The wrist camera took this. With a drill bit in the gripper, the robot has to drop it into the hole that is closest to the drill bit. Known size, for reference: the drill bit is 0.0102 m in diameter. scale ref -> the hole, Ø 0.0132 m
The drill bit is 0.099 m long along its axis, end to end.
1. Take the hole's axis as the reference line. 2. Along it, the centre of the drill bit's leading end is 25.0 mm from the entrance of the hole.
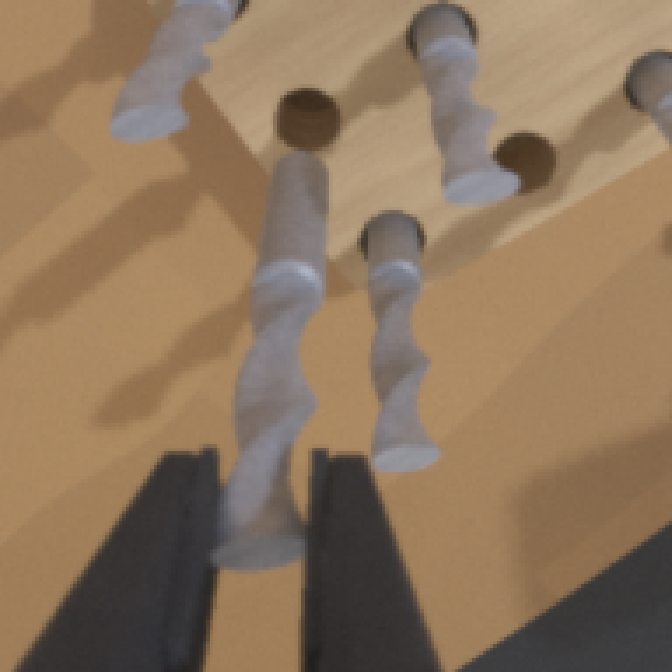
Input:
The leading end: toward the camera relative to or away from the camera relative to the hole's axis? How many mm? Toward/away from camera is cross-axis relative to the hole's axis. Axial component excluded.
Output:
Away, 1 mm
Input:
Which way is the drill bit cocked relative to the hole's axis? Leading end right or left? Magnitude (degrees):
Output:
0°
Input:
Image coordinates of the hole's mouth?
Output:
(306,120)
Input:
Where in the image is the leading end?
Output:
(300,176)
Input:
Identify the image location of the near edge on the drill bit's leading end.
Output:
(303,154)
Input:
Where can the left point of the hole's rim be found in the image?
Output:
(272,116)
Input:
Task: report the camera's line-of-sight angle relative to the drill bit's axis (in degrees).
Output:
22°
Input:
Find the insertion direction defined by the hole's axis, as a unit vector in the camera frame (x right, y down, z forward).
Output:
[0.00, -0.39, 0.92]
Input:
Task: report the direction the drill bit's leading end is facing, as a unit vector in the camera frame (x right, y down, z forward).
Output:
[0.00, -0.39, 0.92]
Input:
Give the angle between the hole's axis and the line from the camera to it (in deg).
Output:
19°
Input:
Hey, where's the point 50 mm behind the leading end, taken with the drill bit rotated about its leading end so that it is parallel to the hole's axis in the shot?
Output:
(284,316)
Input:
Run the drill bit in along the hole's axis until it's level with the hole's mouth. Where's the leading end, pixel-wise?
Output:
(306,127)
